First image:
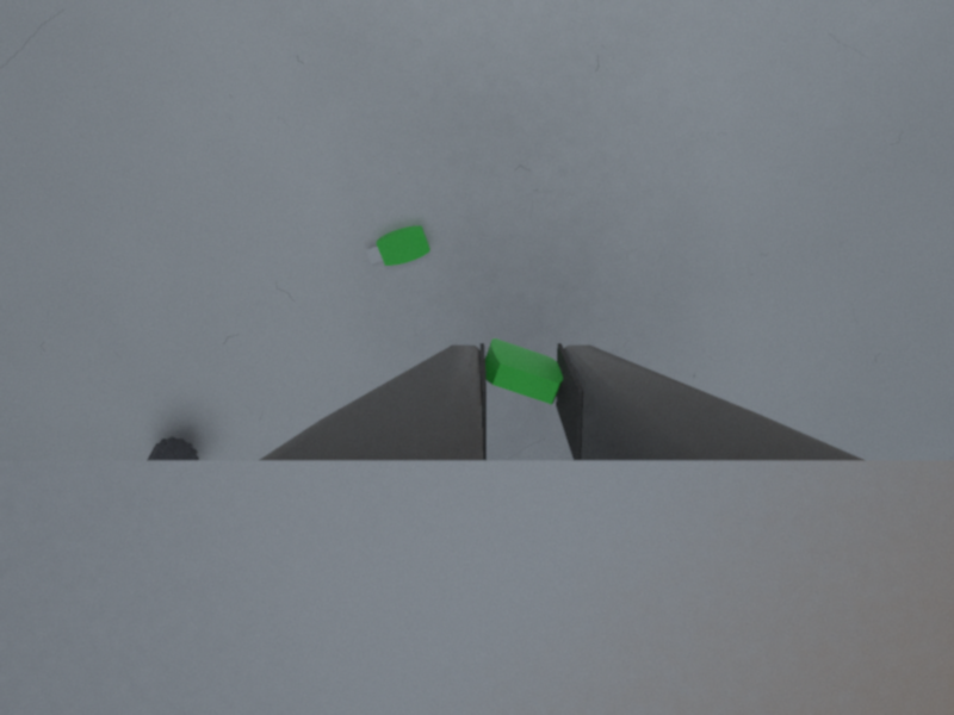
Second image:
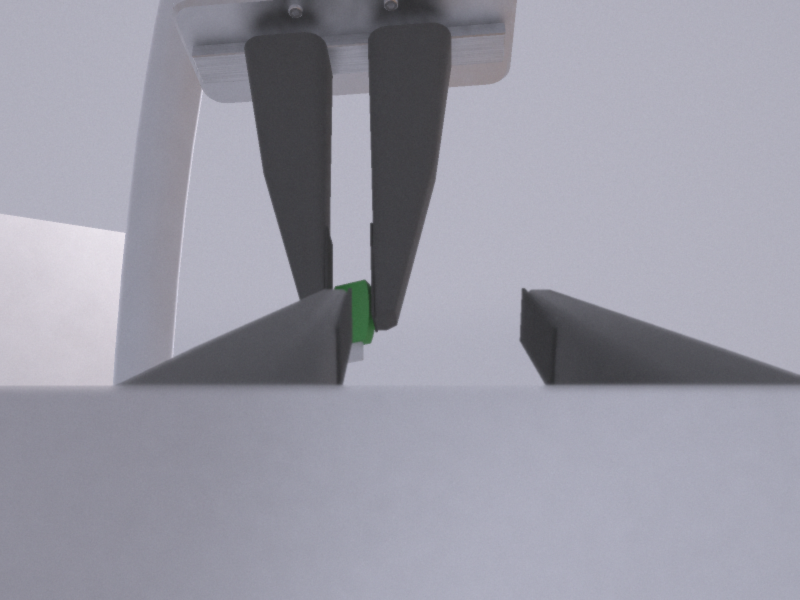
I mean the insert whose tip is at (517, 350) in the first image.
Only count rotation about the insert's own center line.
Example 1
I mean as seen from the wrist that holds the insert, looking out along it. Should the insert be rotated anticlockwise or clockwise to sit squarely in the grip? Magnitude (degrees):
anticlockwise, 19°
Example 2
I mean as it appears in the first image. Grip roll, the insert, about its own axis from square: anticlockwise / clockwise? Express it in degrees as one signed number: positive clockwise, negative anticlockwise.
+19
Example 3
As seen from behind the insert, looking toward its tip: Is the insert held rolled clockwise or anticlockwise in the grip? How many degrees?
clockwise, 19°
